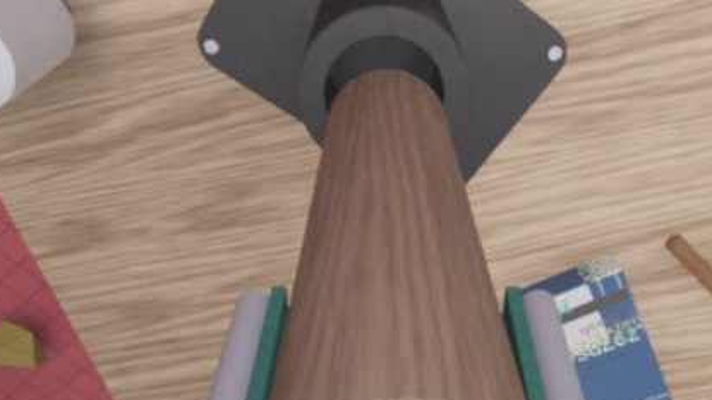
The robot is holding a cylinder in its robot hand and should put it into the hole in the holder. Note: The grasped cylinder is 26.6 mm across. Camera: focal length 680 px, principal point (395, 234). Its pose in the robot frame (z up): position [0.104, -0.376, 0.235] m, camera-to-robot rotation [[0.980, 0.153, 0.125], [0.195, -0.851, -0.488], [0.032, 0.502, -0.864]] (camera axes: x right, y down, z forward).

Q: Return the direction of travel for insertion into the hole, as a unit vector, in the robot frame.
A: [0.00, 0.00, -1.00]
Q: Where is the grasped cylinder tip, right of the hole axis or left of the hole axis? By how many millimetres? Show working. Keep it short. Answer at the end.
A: Tip at (387, 127), hole at (384, 95)
Gap along the axis ≈ 2.7 mm
Pushed straight in, it lands at (386, 123)
Its miss has a component of 1.1 px right
Scale that way ≈ 4.41 px/mm
Offset = 1.1 / 4.41 = 0.2 mm
So: 0.2 mm right
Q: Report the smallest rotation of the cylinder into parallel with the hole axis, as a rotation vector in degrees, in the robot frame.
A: [2, 1, 0]
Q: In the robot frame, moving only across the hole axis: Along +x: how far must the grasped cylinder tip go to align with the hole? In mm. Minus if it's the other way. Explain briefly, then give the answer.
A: Move right ≈ -0.3 mm, along [0.97, 0.24, 0.00]
Move farther from the camera ≈ -6.6 mm, along [0.24, -0.97, 0.00]
x: -0.3 × 0.97 + -6.6 × 0.24 = -1.9 mm
So: -1.9
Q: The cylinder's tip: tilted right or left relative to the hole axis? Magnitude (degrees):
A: 0°
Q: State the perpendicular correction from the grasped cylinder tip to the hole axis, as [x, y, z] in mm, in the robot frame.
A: [-1.8, 6.3, 0.0]
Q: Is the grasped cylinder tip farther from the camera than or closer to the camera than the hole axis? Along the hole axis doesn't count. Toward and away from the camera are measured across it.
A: Farther
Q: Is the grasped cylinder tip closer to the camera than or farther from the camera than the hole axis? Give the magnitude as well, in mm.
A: 6.6 mm farther
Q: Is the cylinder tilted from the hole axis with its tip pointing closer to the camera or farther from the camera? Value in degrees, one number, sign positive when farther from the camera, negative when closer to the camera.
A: 3
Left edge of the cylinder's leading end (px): (328, 130)
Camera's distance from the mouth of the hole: 15.6 cm
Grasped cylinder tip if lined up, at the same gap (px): (384, 99)
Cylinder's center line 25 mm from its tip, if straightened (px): (389, 174)
